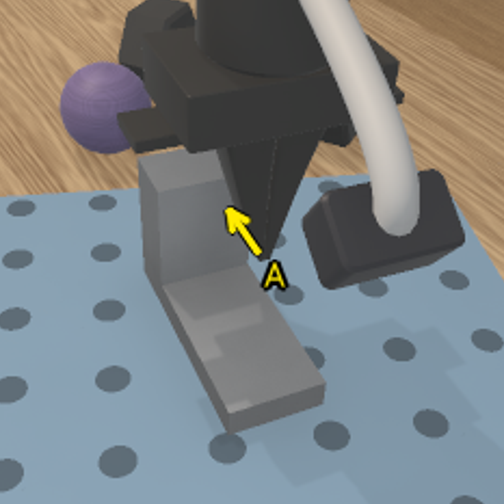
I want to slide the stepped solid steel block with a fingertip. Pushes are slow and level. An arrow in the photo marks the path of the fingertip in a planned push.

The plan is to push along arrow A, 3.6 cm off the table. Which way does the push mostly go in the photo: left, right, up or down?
up

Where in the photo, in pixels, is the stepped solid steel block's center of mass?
[210, 267]

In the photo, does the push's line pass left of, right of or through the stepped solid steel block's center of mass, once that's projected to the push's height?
Right of it

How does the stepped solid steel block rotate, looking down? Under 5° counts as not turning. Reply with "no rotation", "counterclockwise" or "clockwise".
counterclockwise
